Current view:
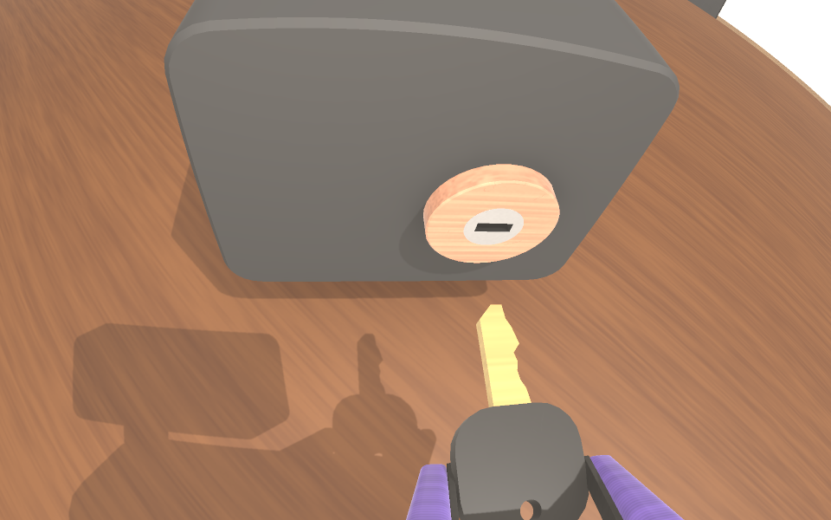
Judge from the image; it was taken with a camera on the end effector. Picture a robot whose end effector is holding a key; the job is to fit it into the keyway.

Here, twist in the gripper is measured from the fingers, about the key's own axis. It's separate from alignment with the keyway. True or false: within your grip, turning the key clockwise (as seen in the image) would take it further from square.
True

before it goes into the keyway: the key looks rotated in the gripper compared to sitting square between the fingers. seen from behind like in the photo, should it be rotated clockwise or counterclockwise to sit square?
counterclockwise

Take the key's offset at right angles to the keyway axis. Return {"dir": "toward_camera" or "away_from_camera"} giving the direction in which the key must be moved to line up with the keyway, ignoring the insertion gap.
{"dir": "away_from_camera"}

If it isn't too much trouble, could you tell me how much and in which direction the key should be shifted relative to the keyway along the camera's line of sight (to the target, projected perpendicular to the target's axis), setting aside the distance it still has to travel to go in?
1.4 mm away from the camera

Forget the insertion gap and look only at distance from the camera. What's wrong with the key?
Too close to the camera.

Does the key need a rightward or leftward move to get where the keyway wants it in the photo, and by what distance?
Rightward, 3.4 mm

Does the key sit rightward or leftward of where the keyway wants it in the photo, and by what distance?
Leftward, 3.4 mm

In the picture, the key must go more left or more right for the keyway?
More right
